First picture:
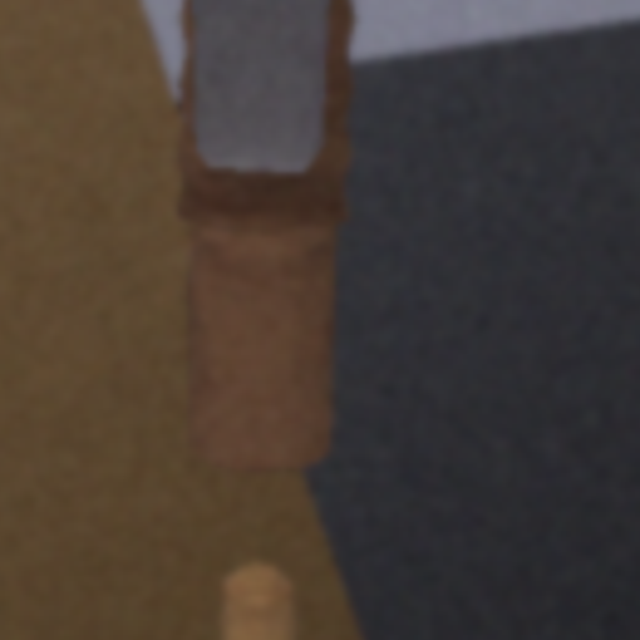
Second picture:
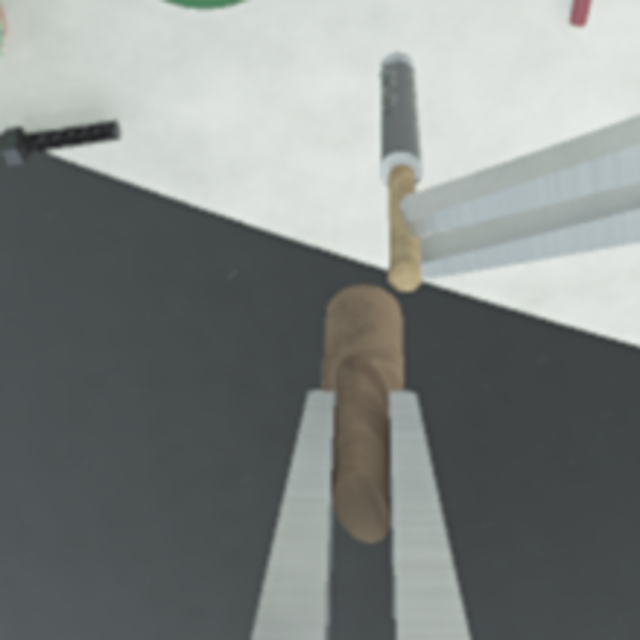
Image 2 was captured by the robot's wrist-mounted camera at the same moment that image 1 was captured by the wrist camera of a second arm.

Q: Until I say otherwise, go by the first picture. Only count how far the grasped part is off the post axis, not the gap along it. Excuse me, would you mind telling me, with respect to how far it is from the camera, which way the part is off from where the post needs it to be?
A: Too far from the camera
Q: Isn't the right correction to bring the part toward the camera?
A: Yes
